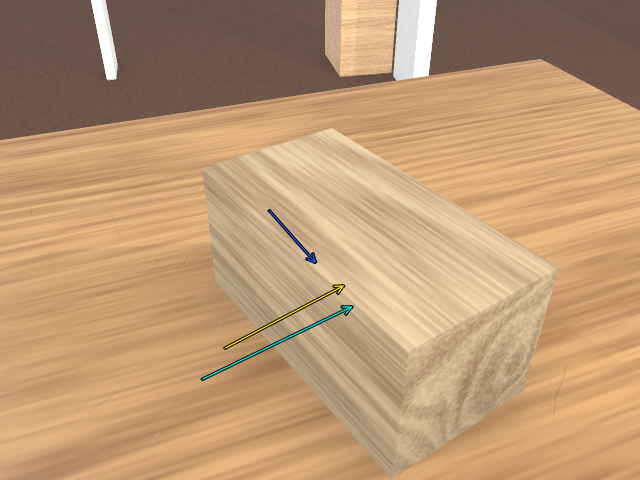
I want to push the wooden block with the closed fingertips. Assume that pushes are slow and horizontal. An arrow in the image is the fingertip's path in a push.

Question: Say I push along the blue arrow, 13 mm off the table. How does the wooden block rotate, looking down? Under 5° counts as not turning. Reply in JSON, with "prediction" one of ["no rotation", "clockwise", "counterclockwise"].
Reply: {"prediction": "no rotation"}
